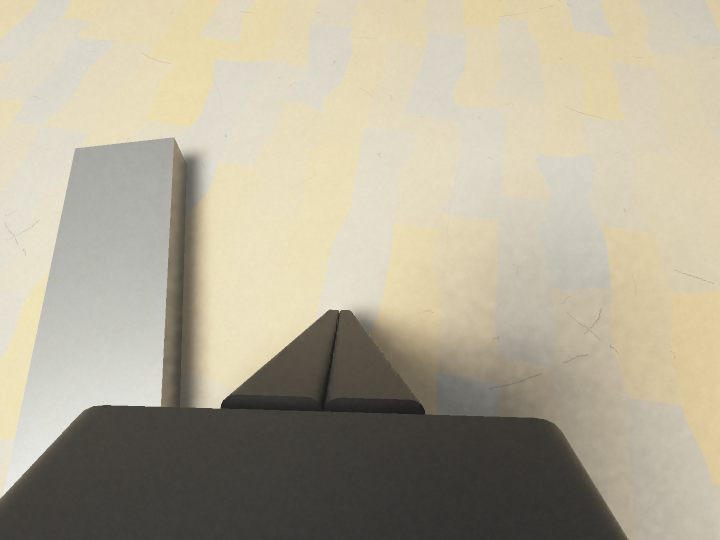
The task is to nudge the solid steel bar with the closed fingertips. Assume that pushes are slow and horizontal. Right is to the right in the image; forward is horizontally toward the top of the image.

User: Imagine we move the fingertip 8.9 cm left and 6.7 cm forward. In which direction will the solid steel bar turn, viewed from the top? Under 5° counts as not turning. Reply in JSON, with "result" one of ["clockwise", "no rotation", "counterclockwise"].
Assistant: {"result": "counterclockwise"}

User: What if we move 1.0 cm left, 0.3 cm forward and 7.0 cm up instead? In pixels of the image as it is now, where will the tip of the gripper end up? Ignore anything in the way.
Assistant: (273, 171)
